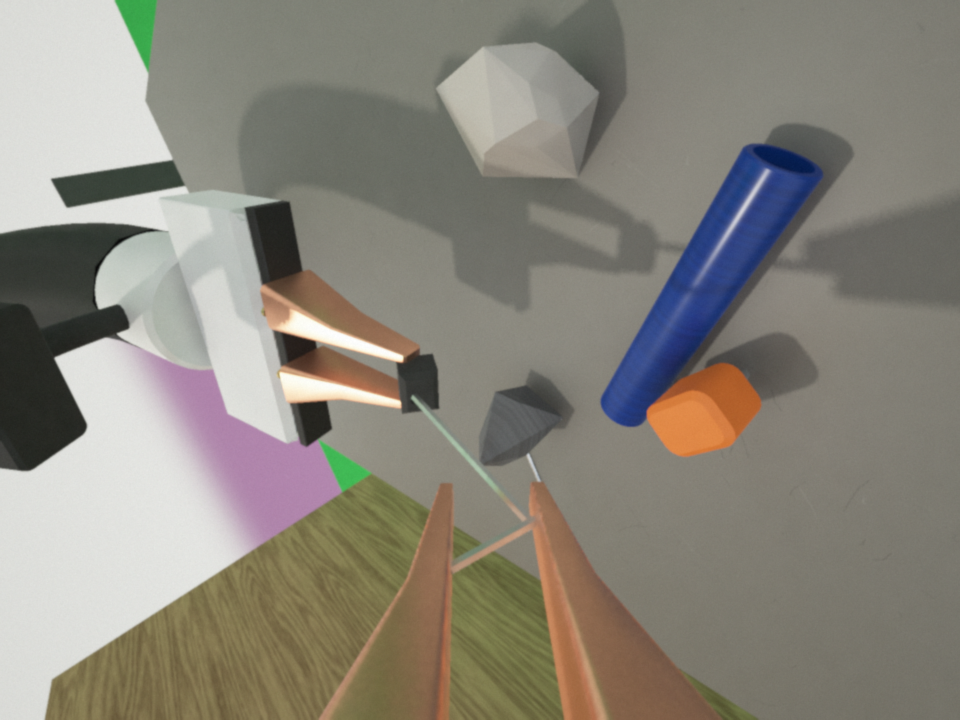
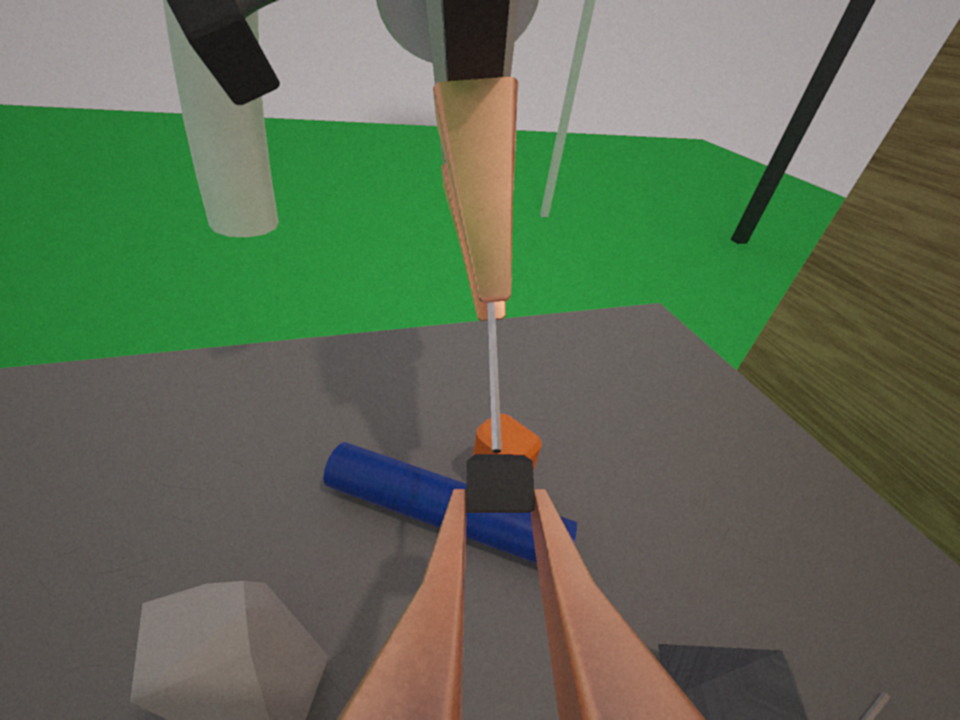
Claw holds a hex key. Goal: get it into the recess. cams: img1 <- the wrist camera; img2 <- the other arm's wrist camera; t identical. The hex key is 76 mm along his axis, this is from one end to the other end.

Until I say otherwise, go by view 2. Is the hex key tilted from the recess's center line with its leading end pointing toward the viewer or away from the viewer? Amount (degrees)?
19° toward
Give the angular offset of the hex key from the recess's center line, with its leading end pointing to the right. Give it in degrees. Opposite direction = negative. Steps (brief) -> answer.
Leading end at (496, 451)
50 mm back along its center line: (492, 333)
If it were straight, that would be at (495, 306)
The difference has a component of 3.7 px to the left
At about 2.75 px/mm, that's 3.7 / 2.75 = 1.3 mm
Its rear end leans asin(1.3 / 50) = 1° that way, so its leading end points to the right
=> +1
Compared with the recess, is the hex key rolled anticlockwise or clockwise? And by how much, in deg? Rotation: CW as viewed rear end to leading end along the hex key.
Can't tell exactly from this view: probably between 9° clockwise and 20° anticlockwise. I'd look again from closer, or from another side.
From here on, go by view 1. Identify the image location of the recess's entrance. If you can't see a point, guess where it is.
(414, 400)
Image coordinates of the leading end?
(414, 396)
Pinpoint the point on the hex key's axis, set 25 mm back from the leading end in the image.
(445, 429)
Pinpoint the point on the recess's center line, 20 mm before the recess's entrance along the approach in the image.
(421, 431)
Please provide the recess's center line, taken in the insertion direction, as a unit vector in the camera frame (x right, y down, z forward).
[-0.24, -0.48, 0.84]
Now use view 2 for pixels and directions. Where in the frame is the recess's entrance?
(506, 456)
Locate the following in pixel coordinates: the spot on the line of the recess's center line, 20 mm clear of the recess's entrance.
(505, 393)
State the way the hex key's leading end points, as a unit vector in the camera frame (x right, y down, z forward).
[0.01, 0.76, -0.65]
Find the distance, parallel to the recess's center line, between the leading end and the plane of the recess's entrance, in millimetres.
1.4 mm
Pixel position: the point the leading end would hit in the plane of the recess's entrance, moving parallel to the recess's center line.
(497, 455)
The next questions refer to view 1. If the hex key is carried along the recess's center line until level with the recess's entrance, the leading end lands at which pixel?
(414, 394)
